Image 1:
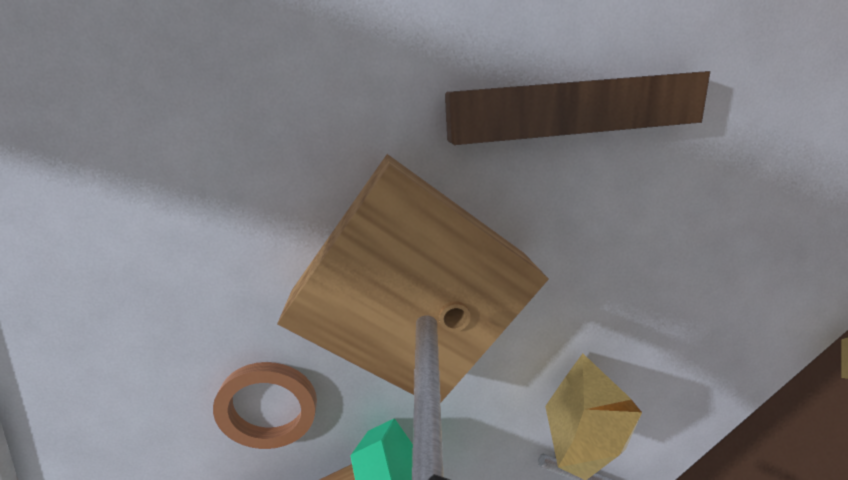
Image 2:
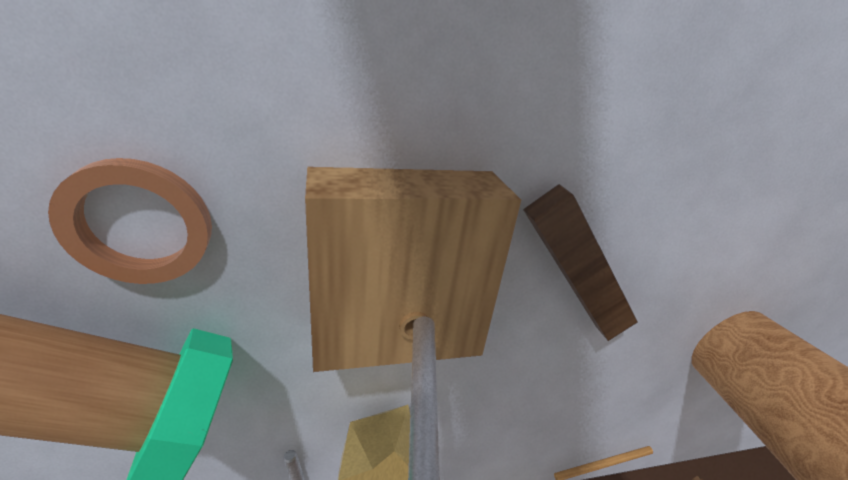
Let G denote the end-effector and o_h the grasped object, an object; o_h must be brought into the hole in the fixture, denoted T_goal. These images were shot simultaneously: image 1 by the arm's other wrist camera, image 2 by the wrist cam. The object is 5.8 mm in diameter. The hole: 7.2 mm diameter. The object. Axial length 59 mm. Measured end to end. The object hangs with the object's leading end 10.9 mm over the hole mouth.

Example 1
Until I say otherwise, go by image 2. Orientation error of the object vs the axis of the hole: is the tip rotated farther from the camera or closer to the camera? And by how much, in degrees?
Farther, 3°

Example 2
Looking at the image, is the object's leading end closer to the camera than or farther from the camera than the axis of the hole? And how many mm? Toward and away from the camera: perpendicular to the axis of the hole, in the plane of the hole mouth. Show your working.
Image 2: tip at (424, 322), hole at (415, 327)
Image 1: tip at (426, 321), hole at (455, 318)
Let g be the gap along the axis, d the offset away from image 2's camera, and s the offset to the right in image 2
s ≈ 2.8 mm
In image 2 it looks -0.6 mm out along the axis: 0.7 g + 0.71 d - 0.01 s = -0.6
In image 1 it looks -7.6 mm across the axis (right is positive): 0.8 d + 0.6 s = -7.6
Solving: g = 10.9 mm, d = -11.6 mm
=> Closer, 11.6 mm

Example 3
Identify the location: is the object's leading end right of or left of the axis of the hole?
Right

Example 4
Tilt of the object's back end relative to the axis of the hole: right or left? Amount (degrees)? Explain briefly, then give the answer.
Tip at (424, 322)
30 mm back along its center line: (424, 423)
If it were straight, that would be at (455, 420)
The difference has a component of 31.3 px left
At about 4.82 px/mm, that's 31.3 / 4.82 = 6.5 mm
Its back end leans asin(6.5 / 30) = 13° that way, so its tip points right
=> Left, 13°
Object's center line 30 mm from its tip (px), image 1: (427, 422)
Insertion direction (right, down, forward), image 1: [-0.12, -0.34, 0.93]
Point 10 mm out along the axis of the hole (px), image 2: (422, 351)
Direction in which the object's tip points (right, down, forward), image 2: [0.00, -0.51, 0.86]
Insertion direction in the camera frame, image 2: [-0.22, -0.50, 0.84]
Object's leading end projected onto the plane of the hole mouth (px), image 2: (415, 297)
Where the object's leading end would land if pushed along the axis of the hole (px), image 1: (422, 302)

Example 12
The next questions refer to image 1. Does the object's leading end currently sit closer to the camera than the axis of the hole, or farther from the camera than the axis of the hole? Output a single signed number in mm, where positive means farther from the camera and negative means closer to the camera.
-8.7

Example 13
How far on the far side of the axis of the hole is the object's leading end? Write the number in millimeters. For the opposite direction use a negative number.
-8.7

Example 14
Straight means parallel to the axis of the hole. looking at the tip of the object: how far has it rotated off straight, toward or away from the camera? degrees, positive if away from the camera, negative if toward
-9°
